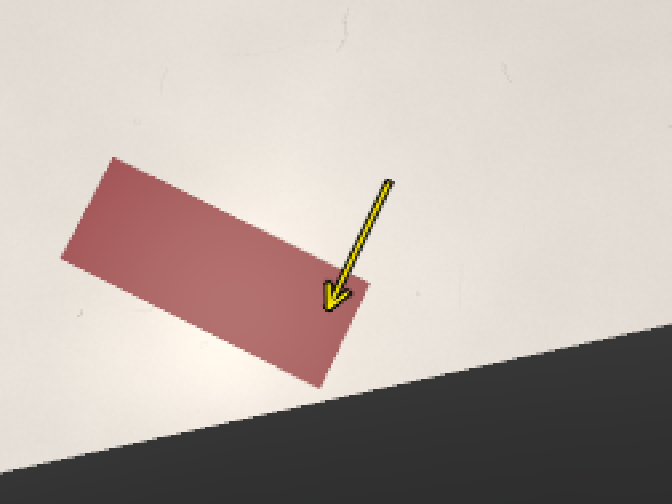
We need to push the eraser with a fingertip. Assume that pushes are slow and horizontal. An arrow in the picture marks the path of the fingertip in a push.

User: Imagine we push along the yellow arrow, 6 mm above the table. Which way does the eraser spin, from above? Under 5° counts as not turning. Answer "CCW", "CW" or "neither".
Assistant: CW
